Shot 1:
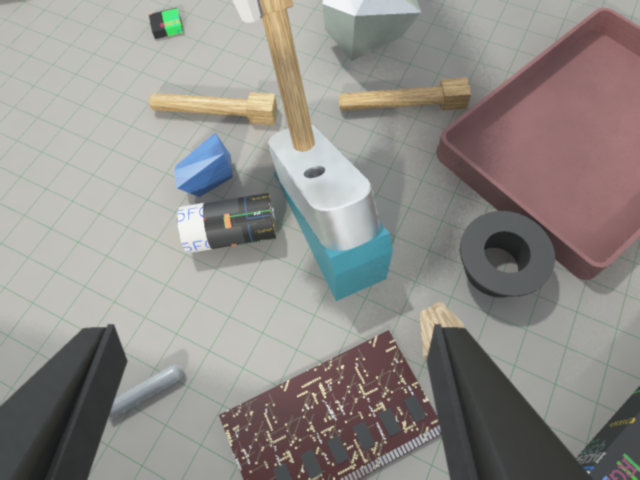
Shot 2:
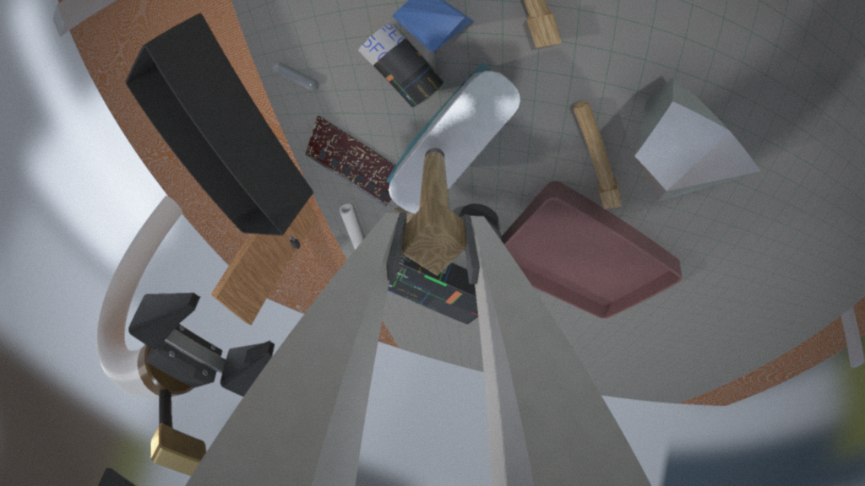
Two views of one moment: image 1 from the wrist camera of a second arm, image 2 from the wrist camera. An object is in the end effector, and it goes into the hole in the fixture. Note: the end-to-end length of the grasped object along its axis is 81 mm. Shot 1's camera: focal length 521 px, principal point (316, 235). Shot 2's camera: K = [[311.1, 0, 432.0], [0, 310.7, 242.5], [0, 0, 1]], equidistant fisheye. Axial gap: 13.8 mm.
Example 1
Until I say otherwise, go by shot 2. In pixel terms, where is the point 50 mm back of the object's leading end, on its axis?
(434, 202)

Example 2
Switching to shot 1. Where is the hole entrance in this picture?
(314, 172)

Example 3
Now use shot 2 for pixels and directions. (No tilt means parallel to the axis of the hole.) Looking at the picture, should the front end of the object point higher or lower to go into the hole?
lower

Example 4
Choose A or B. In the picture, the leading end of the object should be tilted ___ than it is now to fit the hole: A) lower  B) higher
A

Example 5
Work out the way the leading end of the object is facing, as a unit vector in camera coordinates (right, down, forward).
[0.01, -0.55, 0.84]

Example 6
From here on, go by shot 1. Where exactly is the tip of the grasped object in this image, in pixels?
(304, 147)

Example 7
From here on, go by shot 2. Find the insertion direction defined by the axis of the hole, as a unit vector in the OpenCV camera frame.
[0.02, -0.51, 0.86]

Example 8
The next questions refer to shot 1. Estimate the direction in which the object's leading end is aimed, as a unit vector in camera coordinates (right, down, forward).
[0.19, 0.78, 0.60]

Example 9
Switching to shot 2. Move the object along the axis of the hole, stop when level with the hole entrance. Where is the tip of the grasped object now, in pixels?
(434, 154)

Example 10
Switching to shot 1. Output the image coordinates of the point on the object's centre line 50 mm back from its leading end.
(281, 43)

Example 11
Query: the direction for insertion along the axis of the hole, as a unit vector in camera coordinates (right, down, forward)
[0.23, 0.78, 0.59]

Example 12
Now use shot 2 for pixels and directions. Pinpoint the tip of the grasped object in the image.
(434, 160)

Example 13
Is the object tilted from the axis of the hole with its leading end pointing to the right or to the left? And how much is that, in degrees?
Left, 0.8 degrees

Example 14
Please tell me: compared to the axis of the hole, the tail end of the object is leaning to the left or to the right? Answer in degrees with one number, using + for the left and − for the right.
-0.8

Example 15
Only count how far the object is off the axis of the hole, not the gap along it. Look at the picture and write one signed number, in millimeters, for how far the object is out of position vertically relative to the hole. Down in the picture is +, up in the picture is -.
-2 mm

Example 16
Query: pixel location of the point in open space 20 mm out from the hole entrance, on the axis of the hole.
(434, 167)

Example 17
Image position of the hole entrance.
(434, 157)

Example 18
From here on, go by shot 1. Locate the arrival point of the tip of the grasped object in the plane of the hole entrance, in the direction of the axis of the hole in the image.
(311, 171)
